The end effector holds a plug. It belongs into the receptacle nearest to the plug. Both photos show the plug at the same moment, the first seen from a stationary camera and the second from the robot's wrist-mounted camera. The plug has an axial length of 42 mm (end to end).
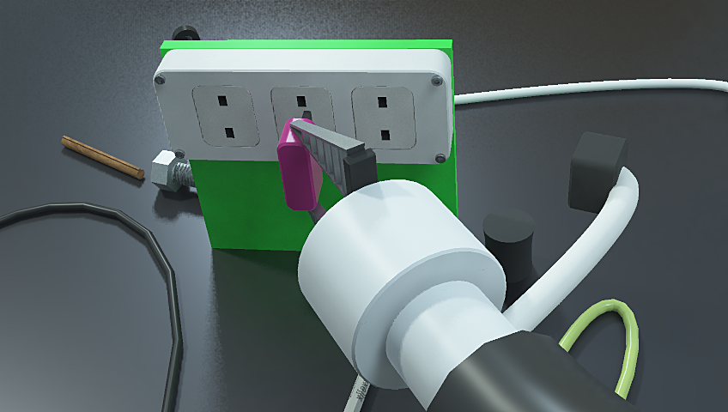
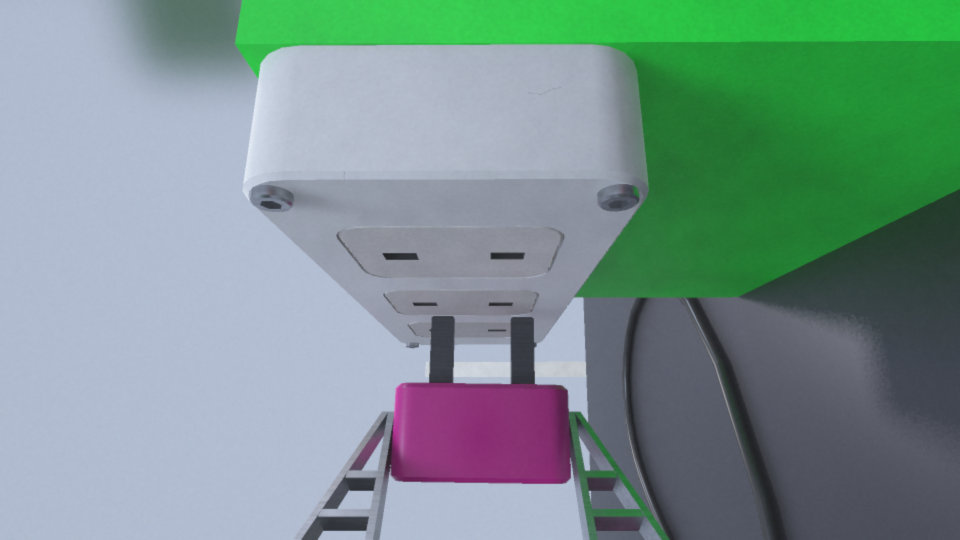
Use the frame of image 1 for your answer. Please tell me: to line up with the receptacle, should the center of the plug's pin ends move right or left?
Left
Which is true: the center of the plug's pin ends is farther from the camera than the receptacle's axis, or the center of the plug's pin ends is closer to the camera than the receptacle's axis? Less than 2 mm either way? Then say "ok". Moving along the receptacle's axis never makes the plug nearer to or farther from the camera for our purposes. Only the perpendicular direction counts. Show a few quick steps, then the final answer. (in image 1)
Image 1: leading end at (310, 131), receptacle at (304, 118)
Image 2: leading end at (482, 317), receptacle at (462, 304)
Let g be the gap along the axis, d the offset away from image 1's camera, and s the offset to the right in image 1
s ≈ 5.7 mm
In image 1 it looks 6.0 mm out along the axis: 0.61 g + 0.79 d - 0.01 s = 6.0
In image 2 it looks 3.7 mm out along the axis: 0.98 g + 0.07 d - 0.21 s = 3.7
Solving: g = 4.7 mm, d = 4.0 mm
So: Farther
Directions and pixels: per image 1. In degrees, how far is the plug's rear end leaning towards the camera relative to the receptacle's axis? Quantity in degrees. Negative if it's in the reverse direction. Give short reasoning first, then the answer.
If it were straight, the plug would be seen about 38° from end-on
It's seen about 37° from end-on
Its rear end leans 38 - 37 = 1° closer to the camera, so its leading end points farther from the camera
So: +1
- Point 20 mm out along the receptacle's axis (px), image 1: (297, 139)
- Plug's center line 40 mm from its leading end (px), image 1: (297, 176)
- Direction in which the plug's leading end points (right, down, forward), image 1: [0.12, -0.64, 0.76]
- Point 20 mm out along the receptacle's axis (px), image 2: (462, 373)
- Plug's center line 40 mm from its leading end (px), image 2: (480, 469)
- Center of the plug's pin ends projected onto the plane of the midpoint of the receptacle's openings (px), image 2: (482, 301)
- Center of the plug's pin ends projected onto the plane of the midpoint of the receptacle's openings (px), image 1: (312, 126)
